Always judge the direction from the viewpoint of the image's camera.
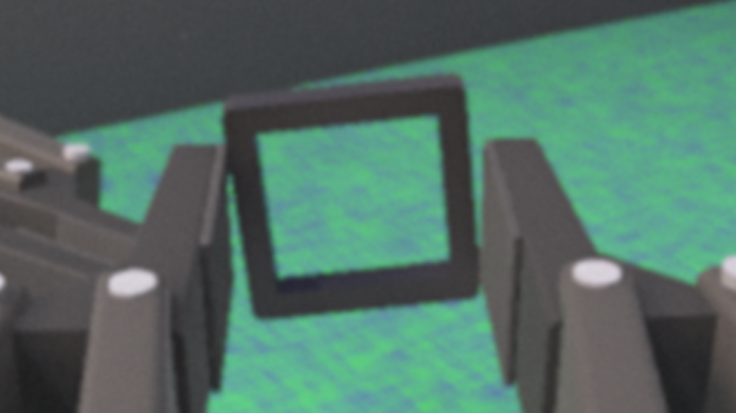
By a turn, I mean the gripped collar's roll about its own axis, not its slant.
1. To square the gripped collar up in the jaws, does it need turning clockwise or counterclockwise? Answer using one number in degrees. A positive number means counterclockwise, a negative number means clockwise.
-5
